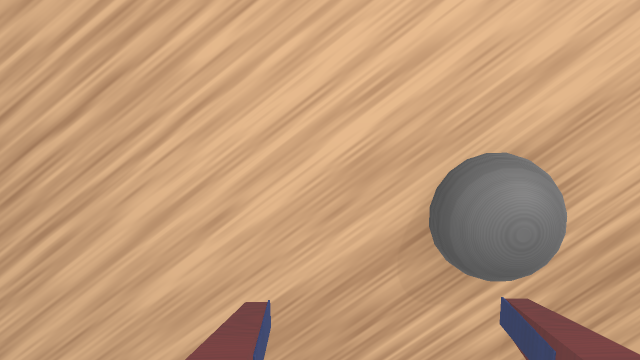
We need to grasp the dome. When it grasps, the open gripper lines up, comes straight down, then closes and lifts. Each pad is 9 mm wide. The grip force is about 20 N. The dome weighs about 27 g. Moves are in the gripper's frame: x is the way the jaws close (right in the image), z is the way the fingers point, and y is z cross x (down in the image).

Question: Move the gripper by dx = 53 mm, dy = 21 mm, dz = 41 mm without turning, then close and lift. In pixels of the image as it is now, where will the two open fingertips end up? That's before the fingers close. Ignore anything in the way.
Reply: (413, 310) and (582, 308)

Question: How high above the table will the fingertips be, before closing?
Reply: 18 mm

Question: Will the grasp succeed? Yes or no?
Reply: No
